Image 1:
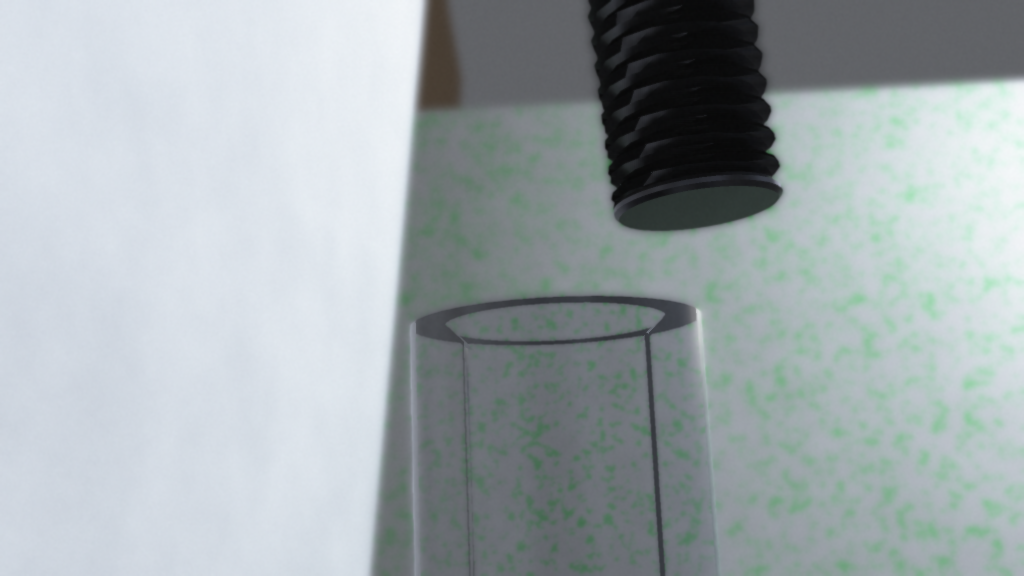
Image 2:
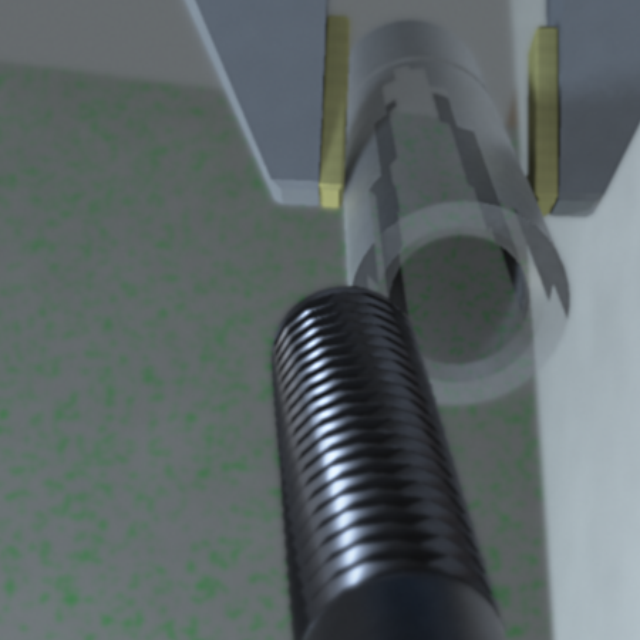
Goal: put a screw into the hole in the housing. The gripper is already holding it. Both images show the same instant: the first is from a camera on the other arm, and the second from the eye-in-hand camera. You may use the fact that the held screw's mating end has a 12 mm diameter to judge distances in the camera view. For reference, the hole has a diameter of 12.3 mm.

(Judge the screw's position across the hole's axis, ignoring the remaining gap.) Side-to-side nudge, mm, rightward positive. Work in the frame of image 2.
10 mm
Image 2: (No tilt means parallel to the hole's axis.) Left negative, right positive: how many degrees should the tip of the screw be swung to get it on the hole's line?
4°
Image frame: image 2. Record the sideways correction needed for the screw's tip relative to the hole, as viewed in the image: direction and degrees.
Right, 4°
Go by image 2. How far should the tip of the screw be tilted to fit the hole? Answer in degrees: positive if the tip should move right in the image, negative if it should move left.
+4°
